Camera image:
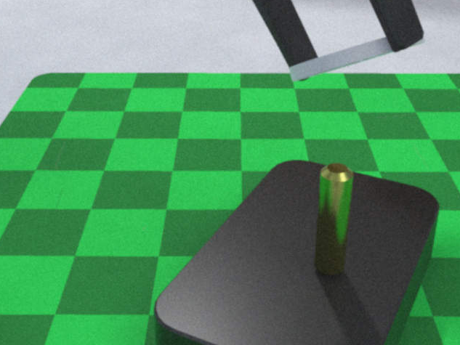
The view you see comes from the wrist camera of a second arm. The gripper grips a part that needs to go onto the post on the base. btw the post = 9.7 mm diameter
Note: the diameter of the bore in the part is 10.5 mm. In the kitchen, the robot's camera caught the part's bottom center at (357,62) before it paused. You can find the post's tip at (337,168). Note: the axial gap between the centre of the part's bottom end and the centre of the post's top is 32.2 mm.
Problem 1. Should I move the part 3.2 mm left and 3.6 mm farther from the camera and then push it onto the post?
Not yet. That move goes the wrong way. Swing the part's back end 21 deg right and 22 deg closer to the camera, pivoting on its bottom. Shift the part 3.2 mm left and 3.6 mm closer to the camera. Then slide it straight on.
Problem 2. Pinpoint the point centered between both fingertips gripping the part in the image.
(355,62)
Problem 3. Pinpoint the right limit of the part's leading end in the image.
(425,42)
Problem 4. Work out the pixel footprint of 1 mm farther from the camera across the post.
1.7
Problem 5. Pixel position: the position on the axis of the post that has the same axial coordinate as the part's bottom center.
(345,66)
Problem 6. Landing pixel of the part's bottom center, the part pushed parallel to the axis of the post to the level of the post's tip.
(348,163)
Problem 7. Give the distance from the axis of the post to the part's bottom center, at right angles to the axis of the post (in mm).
4.8
